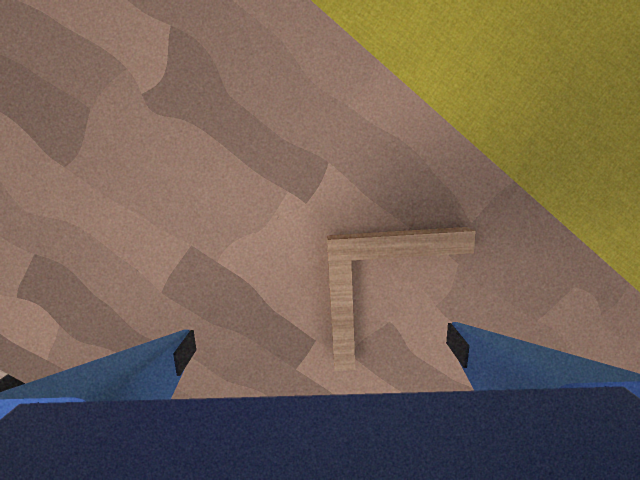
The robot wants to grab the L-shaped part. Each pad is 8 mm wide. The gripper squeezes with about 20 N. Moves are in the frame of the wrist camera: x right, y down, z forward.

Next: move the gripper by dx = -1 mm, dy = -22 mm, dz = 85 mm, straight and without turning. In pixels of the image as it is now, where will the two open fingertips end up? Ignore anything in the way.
(247, 261) and (390, 257)

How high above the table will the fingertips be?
23 mm

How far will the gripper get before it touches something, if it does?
All the way

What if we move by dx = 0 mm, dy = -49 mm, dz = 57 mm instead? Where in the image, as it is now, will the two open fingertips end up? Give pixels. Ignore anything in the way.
(237, 215) and (403, 211)

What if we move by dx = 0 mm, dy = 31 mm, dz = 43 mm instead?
(230, 374) and (411, 369)

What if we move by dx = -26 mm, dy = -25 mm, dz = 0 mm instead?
(123, 270) and (375, 264)

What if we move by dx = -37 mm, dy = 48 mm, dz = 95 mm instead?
(197, 365) and (332, 362)

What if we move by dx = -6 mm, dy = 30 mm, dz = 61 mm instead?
(228, 359) and (391, 355)

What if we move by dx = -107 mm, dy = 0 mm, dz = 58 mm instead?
(42, 305) and (207, 301)

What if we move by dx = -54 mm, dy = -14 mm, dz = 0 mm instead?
(44, 301) and (296, 294)

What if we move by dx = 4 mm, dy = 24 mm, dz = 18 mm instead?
(221, 384) and (437, 378)
